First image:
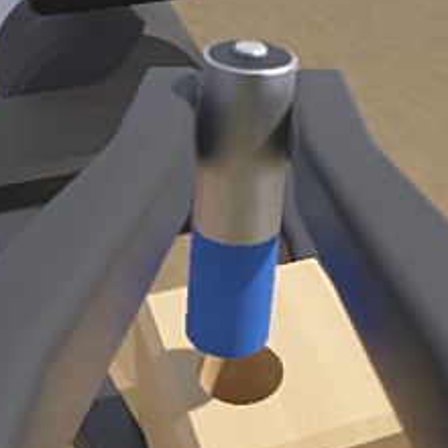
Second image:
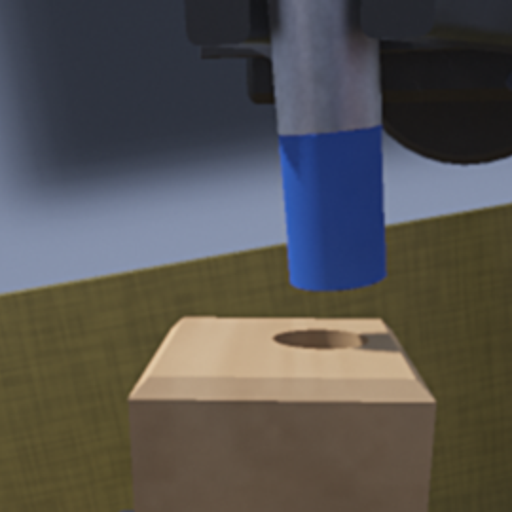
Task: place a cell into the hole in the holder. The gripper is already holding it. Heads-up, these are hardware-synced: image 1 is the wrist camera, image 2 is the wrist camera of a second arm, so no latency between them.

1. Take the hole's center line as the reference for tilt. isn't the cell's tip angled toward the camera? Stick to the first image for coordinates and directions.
yes
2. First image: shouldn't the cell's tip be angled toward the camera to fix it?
no
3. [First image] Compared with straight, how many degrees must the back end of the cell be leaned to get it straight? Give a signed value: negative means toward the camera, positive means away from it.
-7°
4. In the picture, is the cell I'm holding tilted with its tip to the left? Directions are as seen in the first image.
Yes
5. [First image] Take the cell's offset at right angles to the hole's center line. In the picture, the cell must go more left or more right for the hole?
More right
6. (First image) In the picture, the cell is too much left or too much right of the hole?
Too much left
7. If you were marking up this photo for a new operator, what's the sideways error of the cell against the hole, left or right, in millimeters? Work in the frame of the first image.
Left, 2.4 mm
